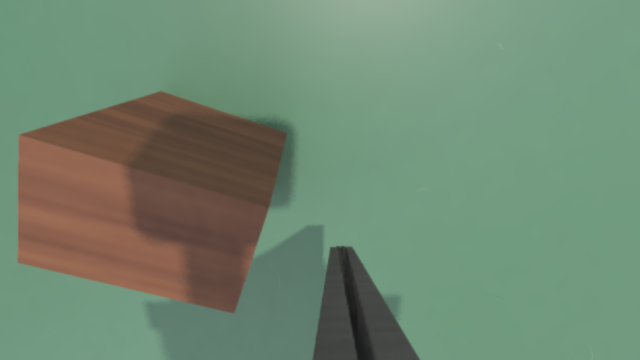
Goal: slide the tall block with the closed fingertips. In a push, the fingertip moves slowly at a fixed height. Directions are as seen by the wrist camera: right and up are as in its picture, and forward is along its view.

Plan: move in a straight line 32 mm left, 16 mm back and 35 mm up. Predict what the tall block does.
It slides, and turns counterclockwise by about 25° (seen from above).
